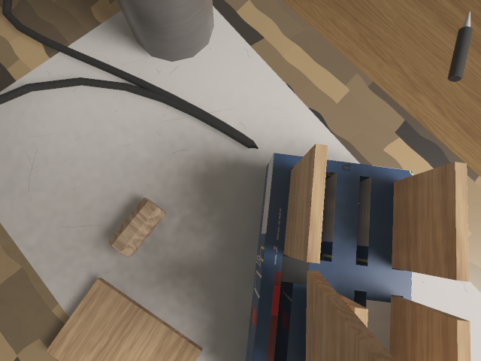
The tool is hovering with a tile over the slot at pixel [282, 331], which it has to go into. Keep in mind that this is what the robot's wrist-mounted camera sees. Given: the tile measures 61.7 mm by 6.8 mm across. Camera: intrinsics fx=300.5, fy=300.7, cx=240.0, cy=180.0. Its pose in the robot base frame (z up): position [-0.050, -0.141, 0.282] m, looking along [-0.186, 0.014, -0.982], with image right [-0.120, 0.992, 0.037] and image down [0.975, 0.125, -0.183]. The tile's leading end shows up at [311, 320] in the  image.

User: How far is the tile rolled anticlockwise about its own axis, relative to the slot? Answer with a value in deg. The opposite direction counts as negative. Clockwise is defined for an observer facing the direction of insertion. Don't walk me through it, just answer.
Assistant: 6
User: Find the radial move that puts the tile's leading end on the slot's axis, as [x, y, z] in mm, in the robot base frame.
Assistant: [12.7, -14.0, 0.0]
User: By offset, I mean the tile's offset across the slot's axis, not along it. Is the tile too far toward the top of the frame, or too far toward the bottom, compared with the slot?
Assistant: Too far toward the top
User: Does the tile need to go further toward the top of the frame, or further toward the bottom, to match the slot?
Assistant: Further toward the bottom
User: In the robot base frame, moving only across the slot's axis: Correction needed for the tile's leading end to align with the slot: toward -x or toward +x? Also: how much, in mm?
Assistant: 12.7 mm +x
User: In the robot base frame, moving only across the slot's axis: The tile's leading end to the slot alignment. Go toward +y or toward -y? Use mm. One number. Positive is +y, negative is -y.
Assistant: -14.0
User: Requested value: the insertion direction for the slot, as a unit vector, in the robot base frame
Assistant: [0.00, 0.00, -1.00]
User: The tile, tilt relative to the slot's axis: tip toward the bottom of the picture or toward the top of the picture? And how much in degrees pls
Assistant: 11° up
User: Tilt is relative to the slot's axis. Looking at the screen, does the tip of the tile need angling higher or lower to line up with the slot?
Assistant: Lower
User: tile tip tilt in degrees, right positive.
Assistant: 2
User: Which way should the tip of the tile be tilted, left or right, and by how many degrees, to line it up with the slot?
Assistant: Left, 2 degrees
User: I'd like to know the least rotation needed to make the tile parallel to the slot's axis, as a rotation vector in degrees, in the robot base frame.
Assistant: [-1, -11, 0]
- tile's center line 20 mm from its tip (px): [320, 337]
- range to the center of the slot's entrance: 22.4 cm
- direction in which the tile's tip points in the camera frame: [0.00, 0.00, 1.00]
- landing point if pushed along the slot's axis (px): [305, 314]
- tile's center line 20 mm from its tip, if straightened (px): [321, 330]
